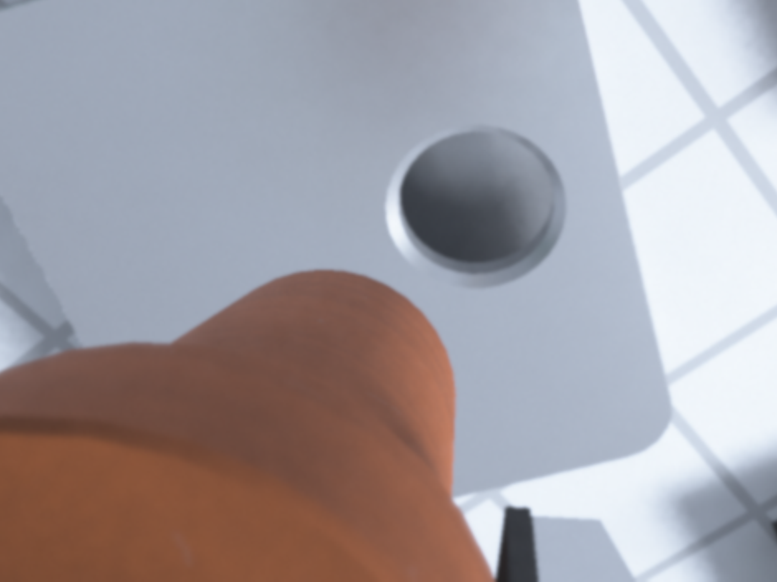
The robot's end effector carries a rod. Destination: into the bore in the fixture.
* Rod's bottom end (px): (324, 399)
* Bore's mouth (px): (476, 209)
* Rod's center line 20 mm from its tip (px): (289, 461)
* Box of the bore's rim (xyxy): [397, 136, 555, 278]
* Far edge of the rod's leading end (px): (311, 528)
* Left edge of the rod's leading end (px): (193, 388)
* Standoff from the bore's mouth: 68.6 mm
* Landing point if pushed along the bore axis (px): (378, 165)
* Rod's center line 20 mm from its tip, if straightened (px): (293, 536)

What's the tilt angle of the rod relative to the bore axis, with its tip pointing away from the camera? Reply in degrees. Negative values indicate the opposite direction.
21.3

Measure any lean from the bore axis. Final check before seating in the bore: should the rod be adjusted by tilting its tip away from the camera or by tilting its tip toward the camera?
It should be adjusted by tilting its tip 21.3° toward the camera.

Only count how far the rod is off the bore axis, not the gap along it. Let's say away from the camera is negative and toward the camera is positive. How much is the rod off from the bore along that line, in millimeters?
+7.0 mm

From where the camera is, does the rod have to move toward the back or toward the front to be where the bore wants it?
back
